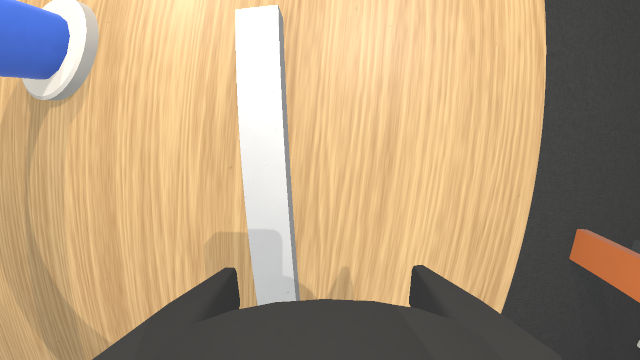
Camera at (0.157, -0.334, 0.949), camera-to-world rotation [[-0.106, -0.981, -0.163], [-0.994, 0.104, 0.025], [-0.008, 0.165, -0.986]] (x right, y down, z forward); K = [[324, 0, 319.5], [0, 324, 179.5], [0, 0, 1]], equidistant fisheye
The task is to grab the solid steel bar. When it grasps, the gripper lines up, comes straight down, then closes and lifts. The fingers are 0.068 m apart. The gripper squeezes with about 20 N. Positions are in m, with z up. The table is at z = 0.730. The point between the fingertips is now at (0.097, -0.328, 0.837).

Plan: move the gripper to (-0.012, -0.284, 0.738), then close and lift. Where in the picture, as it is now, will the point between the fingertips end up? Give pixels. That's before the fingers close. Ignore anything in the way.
(282, 348)

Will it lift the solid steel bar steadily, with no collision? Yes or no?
No
